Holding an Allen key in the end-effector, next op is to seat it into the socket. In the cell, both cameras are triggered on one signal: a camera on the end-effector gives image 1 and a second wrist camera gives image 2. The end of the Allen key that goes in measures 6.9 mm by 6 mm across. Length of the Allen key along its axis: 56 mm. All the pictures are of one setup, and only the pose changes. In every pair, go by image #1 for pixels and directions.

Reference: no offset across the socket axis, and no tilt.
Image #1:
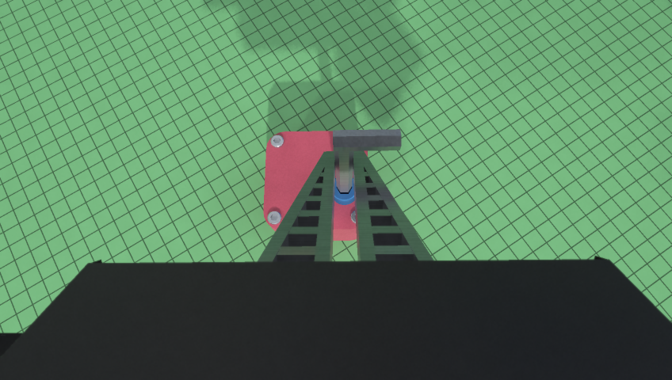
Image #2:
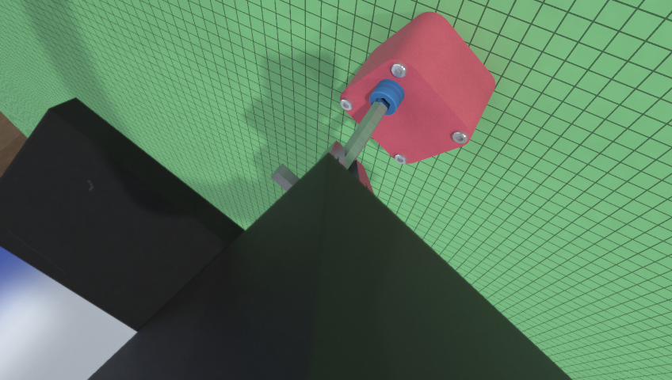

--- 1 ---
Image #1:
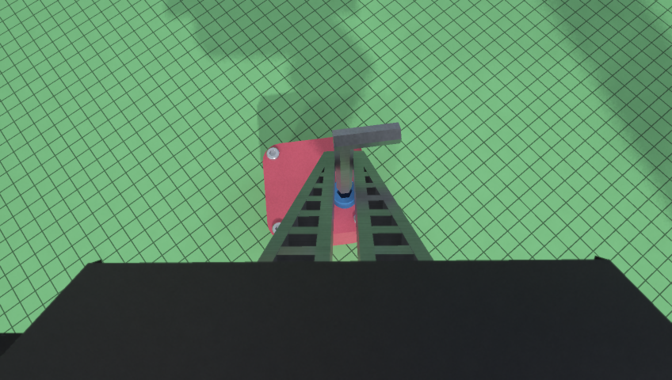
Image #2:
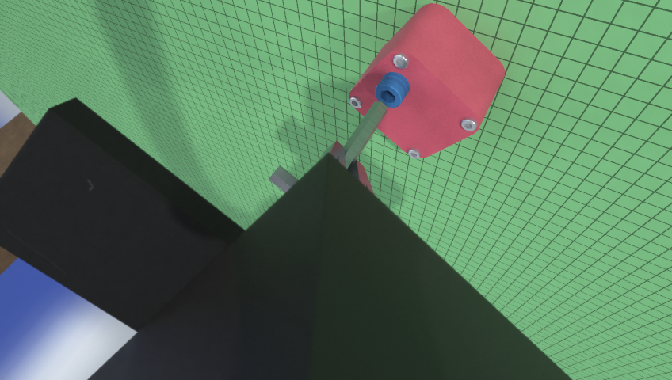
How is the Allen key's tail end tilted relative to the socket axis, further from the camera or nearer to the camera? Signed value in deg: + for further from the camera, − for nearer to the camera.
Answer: 0
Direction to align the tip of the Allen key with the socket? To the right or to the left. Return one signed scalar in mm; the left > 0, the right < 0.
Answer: -0.1
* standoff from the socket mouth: 6.0 mm

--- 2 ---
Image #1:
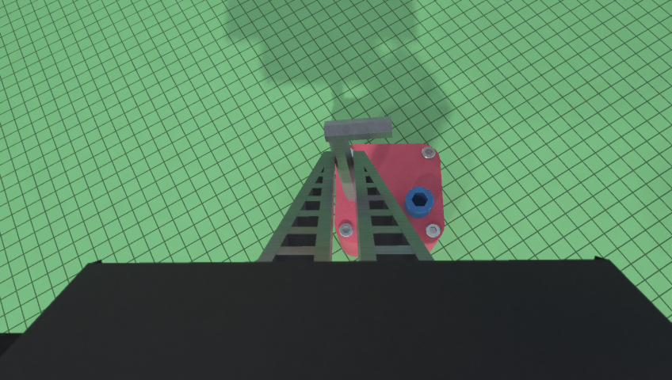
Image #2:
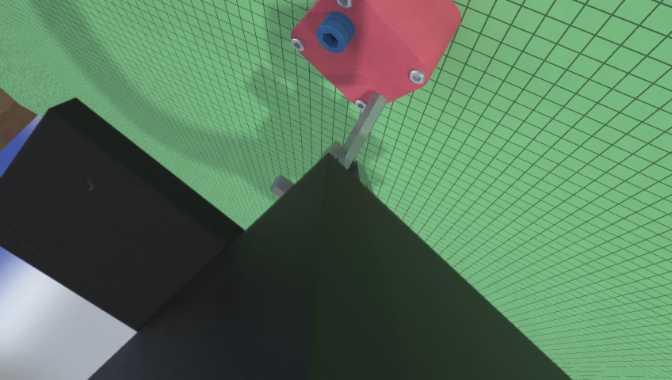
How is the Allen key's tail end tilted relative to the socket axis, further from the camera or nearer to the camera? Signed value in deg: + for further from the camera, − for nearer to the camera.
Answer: 4
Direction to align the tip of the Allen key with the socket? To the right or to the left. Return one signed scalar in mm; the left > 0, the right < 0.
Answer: -29.2
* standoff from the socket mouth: 1.5 mm

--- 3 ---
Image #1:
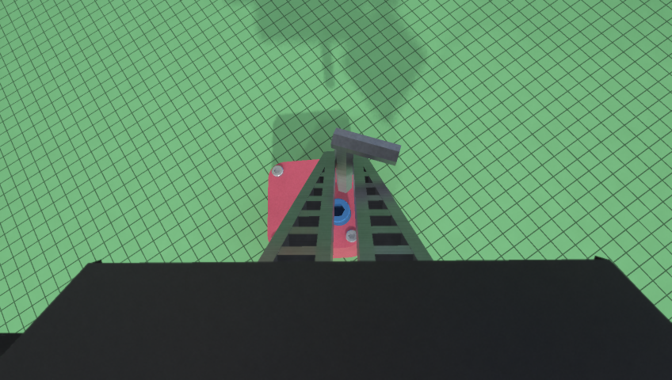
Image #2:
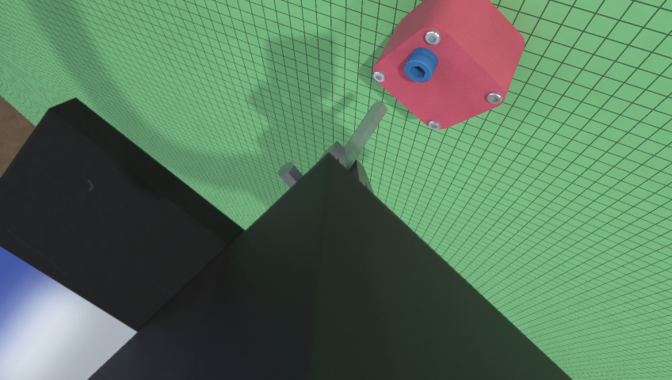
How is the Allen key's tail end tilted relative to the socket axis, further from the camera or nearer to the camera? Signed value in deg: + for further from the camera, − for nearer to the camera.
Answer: -3
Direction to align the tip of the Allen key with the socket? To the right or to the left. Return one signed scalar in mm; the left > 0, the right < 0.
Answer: 6.7
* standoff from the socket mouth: 23.1 mm

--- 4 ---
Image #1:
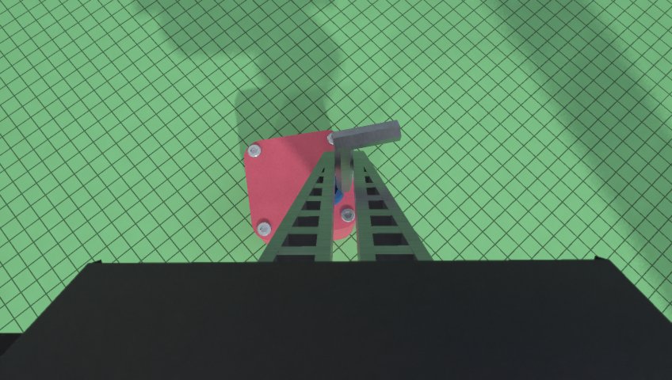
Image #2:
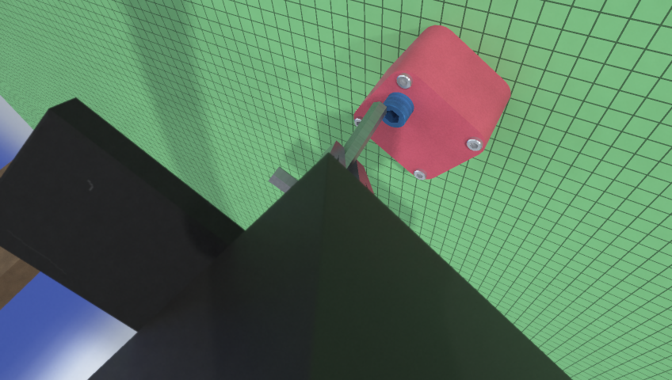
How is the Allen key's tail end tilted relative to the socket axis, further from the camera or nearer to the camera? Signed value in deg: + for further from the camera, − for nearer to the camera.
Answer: 0
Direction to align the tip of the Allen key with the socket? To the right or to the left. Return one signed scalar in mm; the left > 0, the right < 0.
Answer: 6.0
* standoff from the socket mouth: 0.3 mm

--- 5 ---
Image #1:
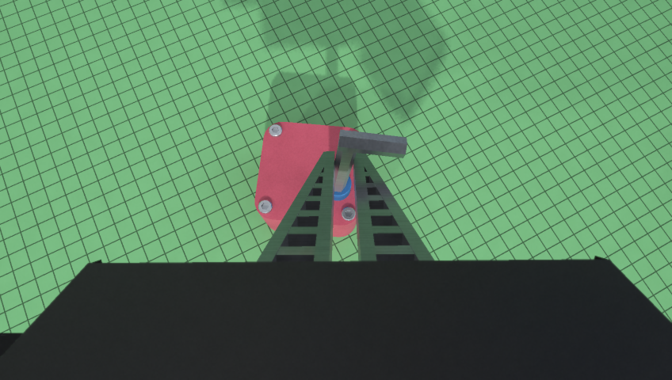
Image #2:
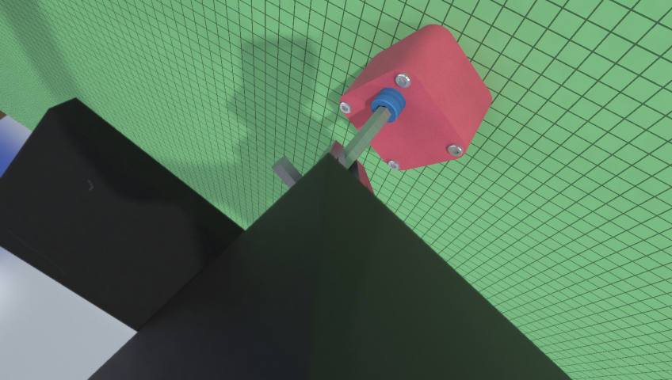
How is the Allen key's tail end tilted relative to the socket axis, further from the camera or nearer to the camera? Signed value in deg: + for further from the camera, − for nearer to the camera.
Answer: 0
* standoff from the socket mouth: 1.0 mm
